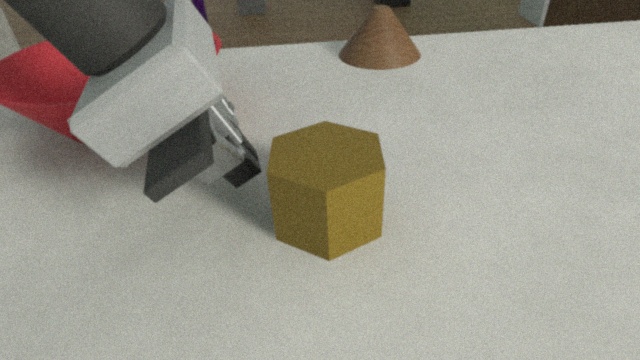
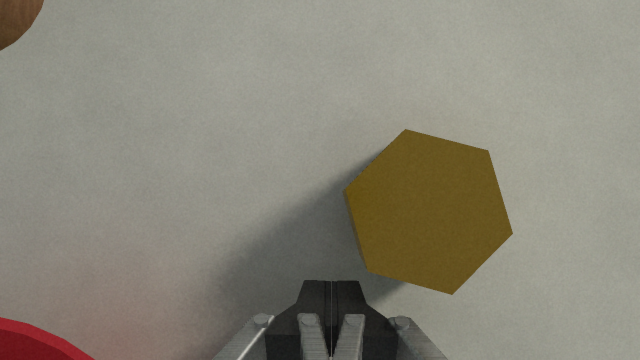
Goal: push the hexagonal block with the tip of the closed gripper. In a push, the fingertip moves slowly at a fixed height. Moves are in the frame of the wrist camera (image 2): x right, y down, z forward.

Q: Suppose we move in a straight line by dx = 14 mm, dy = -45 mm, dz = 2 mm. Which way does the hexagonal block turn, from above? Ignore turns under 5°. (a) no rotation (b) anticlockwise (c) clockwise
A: c
